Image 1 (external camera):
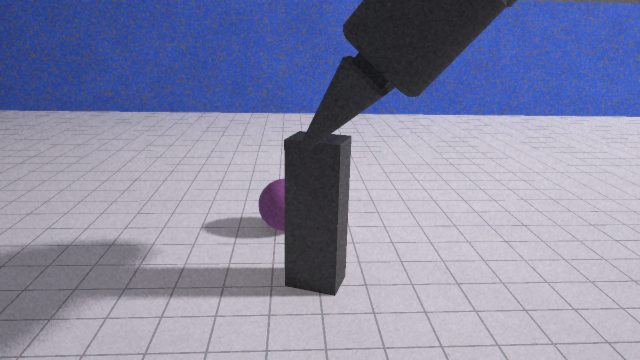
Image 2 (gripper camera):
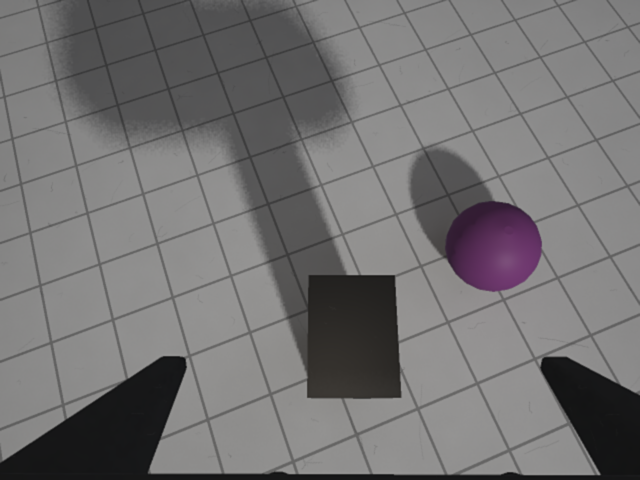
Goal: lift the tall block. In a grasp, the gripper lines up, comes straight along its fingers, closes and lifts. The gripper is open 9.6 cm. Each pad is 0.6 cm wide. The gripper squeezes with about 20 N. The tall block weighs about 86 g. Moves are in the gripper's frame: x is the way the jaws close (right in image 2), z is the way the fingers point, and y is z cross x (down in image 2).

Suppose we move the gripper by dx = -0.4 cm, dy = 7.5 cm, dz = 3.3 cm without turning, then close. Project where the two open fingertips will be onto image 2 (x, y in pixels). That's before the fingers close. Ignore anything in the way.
[221, 471] and [463, 472]

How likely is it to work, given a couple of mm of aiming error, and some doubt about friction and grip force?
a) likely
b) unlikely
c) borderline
b

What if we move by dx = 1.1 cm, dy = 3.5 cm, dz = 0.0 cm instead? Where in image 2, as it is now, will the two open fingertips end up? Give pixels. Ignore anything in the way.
[237, 462] and [559, 463]

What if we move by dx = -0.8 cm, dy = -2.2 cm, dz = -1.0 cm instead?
[128, 310] and [539, 310]

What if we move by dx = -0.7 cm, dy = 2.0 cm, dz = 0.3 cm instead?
[172, 412] and [499, 413]

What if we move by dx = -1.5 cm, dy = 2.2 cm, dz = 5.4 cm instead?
[193, 326] and [434, 326]
